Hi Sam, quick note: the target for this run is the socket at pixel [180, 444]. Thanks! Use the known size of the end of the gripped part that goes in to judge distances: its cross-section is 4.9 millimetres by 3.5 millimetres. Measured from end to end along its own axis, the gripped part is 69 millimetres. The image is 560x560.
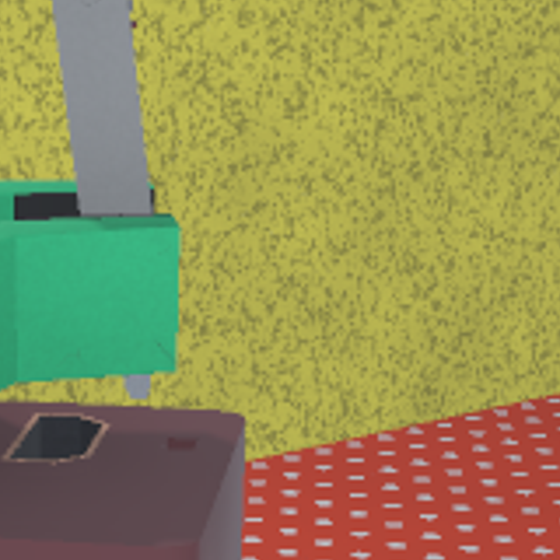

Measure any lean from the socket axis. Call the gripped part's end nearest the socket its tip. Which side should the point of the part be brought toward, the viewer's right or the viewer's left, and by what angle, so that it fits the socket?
The viewer's left, 8°

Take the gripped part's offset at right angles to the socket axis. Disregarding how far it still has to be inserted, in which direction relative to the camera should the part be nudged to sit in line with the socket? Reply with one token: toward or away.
toward

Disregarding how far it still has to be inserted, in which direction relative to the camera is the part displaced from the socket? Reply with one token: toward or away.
away

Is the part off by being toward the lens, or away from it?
Away from the lens, 4.7 mm.

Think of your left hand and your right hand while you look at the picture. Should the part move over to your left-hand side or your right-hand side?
It should move over to the right-hand side.

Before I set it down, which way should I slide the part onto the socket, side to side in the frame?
Right

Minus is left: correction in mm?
5.3 mm
